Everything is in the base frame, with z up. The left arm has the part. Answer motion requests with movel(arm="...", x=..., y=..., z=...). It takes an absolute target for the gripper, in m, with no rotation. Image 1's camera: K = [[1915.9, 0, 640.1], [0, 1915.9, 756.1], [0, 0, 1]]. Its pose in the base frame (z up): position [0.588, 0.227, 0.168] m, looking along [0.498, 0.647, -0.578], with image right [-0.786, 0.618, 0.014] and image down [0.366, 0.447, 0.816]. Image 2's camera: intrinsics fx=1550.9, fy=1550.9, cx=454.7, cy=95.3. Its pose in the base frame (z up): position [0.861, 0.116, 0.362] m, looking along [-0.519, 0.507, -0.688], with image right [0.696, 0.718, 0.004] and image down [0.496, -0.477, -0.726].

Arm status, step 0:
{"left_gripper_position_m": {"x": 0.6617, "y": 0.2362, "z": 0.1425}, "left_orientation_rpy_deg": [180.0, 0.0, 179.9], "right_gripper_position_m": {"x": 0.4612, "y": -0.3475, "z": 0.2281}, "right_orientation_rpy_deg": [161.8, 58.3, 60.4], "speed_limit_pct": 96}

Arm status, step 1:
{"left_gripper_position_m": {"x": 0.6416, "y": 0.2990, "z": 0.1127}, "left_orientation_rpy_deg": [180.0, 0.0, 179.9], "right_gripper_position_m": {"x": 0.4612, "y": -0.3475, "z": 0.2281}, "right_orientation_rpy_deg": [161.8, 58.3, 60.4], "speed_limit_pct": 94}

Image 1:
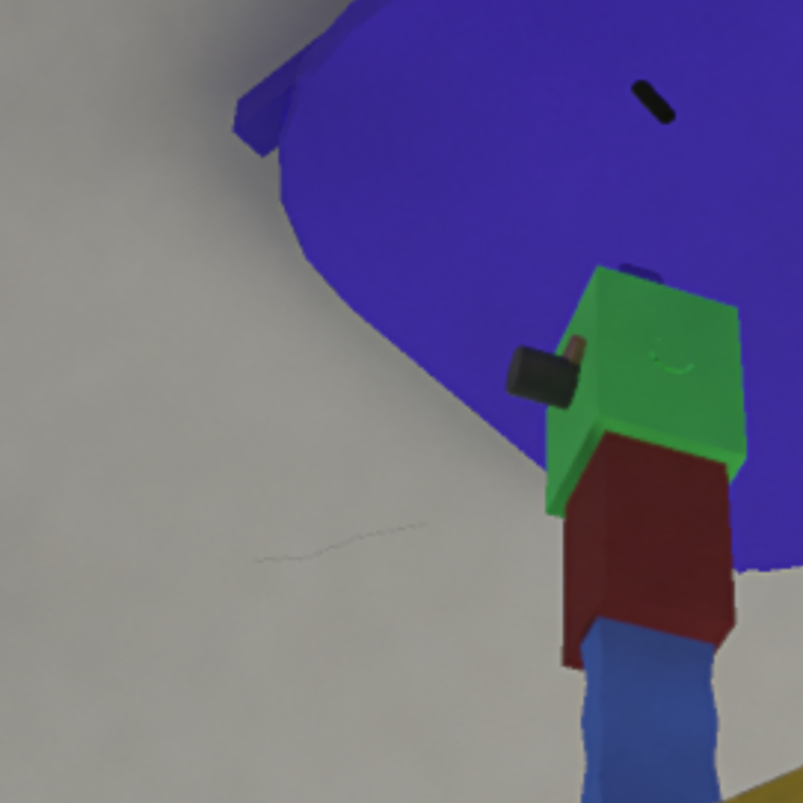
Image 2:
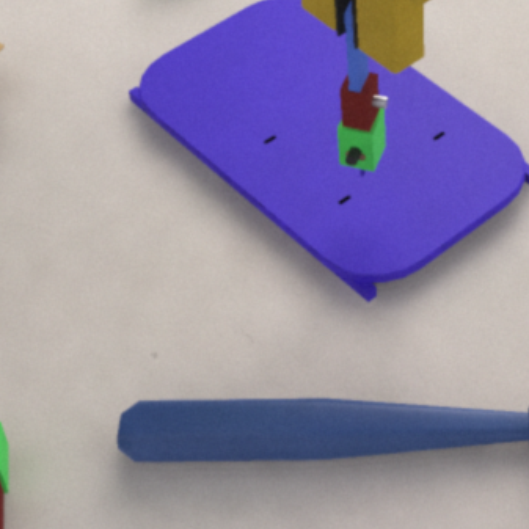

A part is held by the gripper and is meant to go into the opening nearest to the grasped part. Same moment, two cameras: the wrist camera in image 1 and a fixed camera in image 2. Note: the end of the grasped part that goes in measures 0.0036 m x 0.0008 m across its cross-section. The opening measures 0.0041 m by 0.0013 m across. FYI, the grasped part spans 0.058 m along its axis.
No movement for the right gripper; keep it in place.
movel(arm="right", x=0.4612, y=-0.3475, z=0.2281)

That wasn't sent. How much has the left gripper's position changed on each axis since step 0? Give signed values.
{"x": -0.0201, "y": 0.0628, "z": -0.0298}

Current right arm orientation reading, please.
[161.8, 58.3, 60.4]

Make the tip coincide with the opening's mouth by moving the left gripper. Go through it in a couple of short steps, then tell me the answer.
Now at {"x": 0.6416, "y": 0.2990, "z": 0.1127}
Move by {"x": -0.0043, "y": -0.0036, "z": -0.0111}
x: 0.6416 - 0.0043 = 0.6373
y: 0.2990 - 0.0036 = 0.2954
z: 0.1127 - 0.0111 = 0.1016
Answer: movel(arm="left", x=0.6373, y=0.2954, z=0.1016)
